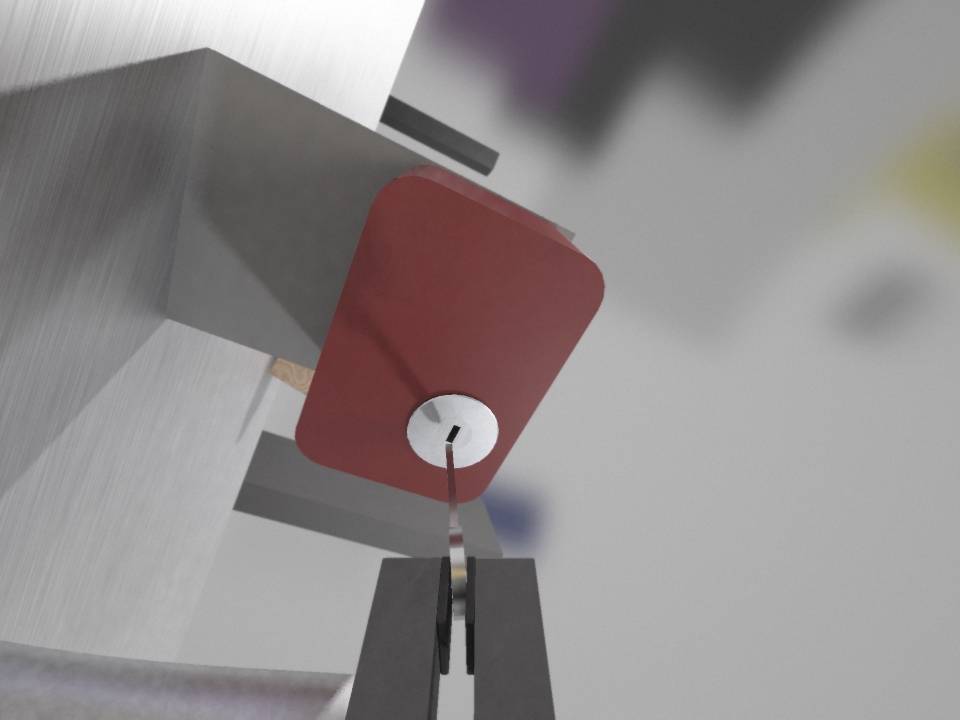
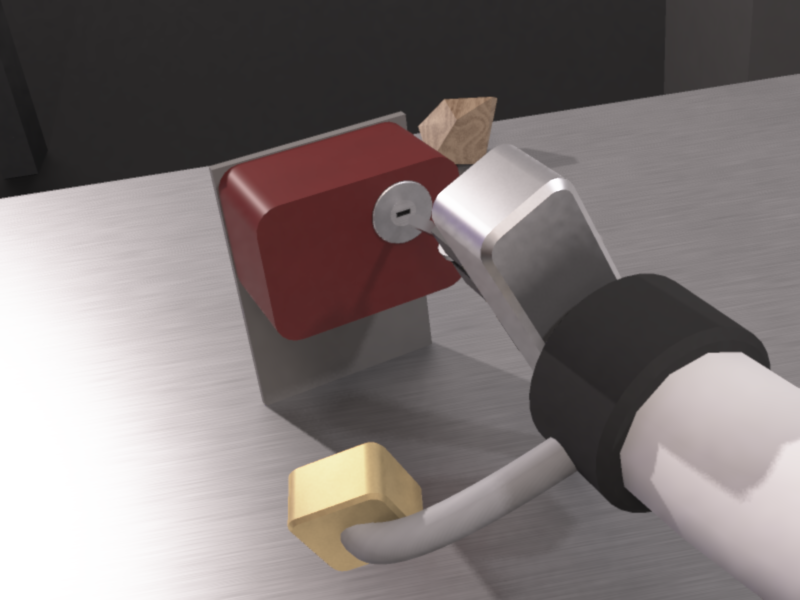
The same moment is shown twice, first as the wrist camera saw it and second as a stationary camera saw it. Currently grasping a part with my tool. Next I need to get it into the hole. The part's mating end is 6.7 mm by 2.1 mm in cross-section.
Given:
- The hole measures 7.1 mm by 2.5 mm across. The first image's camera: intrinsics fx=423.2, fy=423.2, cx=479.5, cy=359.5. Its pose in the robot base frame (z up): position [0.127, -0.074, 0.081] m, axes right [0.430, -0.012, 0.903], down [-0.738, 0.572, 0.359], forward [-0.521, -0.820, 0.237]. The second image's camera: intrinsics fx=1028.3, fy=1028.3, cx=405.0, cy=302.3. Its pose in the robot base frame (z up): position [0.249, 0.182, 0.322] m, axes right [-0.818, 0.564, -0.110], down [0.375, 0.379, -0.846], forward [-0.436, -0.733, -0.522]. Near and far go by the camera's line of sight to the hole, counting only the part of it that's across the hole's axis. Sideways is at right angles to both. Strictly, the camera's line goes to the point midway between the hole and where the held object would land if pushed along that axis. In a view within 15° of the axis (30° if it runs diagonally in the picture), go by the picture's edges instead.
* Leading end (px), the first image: [448, 446]
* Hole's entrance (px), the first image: [453, 434]
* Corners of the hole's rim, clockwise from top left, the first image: [454, 424], [461, 427], [452, 443], [445, 440]
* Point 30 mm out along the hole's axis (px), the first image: [452, 503]
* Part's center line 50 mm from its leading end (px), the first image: [460, 613]
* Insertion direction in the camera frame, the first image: [-0.05, -0.46, 0.89]
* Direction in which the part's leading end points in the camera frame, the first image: [-0.11, -0.58, 0.81]
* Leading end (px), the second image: [411, 218]
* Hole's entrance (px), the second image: [403, 213]
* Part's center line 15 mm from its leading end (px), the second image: [428, 226]
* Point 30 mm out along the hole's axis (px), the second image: [434, 238]
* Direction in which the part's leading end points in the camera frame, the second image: [-0.51, -0.30, 0.81]
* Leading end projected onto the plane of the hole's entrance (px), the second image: [406, 214]
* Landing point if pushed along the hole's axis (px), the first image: [448, 435]
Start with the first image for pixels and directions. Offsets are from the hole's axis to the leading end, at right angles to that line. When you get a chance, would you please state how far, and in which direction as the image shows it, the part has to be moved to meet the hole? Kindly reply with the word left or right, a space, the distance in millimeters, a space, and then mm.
right 1.4 mm
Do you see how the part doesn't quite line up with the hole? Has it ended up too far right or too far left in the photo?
It's ended up too far left.
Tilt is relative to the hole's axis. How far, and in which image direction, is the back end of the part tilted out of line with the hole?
4.0° to the right
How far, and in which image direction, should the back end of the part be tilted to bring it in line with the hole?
4.0° to the left
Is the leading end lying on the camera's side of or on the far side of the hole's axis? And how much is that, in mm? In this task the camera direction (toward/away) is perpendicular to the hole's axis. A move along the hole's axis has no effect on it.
Far side, 0.8 mm
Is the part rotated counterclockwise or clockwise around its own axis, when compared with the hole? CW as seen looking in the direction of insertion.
Counterclockwise
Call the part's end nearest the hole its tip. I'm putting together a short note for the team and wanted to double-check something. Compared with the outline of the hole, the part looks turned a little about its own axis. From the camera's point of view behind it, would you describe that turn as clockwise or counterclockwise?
Counterclockwise
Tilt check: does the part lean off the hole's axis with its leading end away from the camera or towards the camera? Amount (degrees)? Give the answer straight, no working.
Towards, 7.7 degrees
